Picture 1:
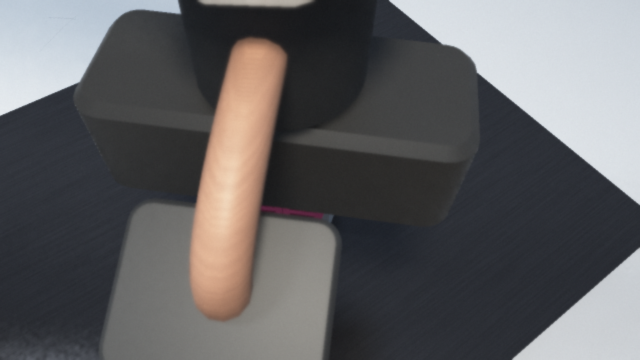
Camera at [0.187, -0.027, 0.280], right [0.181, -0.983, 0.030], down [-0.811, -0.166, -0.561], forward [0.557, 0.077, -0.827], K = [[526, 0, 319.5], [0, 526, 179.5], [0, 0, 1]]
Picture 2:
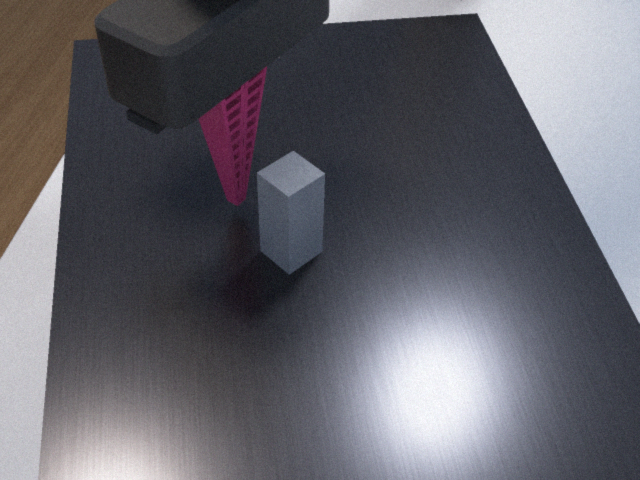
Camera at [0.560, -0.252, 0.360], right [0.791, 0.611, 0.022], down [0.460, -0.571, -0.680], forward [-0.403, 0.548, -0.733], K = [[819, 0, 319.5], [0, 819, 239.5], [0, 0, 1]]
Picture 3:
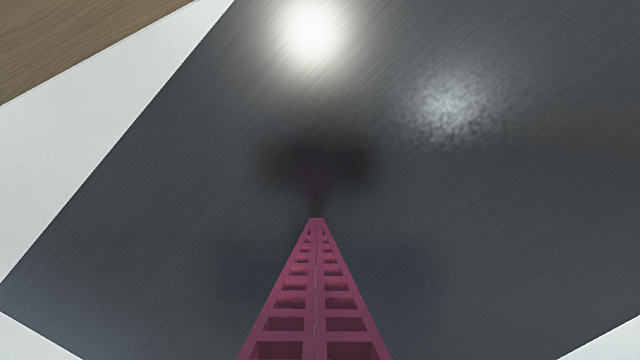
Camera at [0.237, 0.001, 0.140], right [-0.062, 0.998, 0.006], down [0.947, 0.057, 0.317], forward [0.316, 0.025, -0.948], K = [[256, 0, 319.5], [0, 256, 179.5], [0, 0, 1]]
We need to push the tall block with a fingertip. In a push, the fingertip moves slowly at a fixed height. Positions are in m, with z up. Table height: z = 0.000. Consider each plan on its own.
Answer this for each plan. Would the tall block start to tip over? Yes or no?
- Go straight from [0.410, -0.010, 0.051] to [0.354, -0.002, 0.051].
Yes
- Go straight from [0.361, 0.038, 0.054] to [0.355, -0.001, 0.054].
Yes
